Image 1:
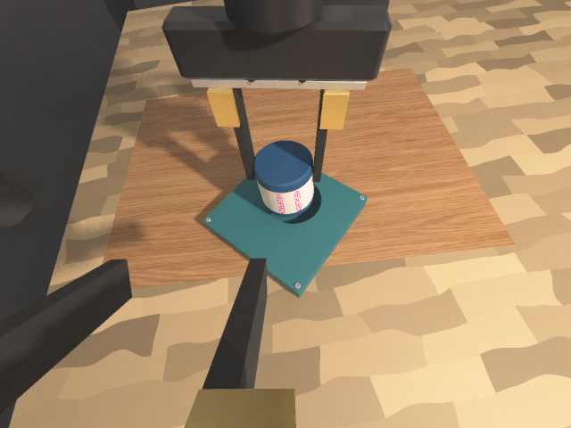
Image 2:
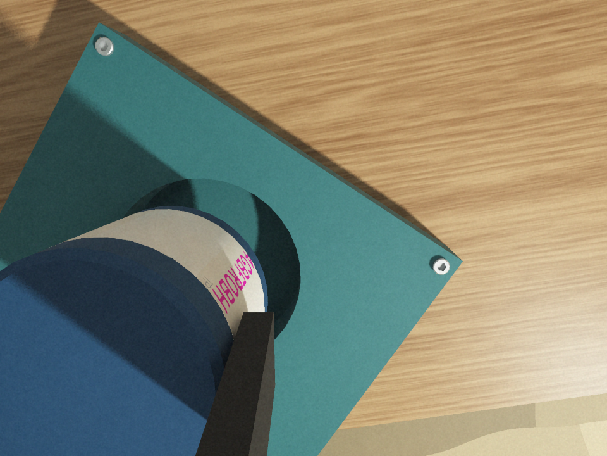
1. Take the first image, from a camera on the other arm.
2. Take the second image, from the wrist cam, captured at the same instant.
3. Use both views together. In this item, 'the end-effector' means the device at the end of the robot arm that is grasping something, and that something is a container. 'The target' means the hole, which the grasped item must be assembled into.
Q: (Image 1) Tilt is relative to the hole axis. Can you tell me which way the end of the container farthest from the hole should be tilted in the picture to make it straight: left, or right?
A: Right
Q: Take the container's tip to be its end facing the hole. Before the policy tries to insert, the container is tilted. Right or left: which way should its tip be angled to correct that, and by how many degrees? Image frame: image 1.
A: Left, 2.0 degrees
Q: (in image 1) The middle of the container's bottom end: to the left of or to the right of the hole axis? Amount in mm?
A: 6.0 mm left
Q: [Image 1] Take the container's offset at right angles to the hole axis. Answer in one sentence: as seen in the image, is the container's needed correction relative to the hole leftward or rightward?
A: Its needed correction is rightward.
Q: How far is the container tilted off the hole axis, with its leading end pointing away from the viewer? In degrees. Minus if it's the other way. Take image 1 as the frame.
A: -0.6
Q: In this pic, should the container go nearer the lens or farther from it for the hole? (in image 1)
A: Farther
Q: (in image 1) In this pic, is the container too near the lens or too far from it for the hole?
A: Too near
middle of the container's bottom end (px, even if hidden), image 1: (288, 195)
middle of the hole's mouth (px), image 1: (293, 199)
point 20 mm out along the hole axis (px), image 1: (292, 189)
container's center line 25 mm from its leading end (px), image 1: (286, 183)
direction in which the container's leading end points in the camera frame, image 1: [0.10, 0.50, 0.86]
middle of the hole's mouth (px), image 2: (203, 275)
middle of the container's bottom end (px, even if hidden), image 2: (179, 294)
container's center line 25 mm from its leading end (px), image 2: (150, 322)
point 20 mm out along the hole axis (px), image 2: (188, 294)
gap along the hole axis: 11.2 mm
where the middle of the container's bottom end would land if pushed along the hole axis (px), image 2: (188, 283)
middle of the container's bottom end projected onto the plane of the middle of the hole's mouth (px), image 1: (288, 201)
